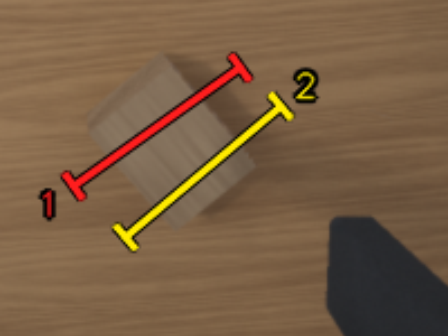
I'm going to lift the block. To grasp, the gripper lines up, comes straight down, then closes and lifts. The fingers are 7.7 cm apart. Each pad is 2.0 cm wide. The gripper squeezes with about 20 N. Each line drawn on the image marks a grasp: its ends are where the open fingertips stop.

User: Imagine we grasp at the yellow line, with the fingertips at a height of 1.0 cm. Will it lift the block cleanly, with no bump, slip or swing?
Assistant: Yes
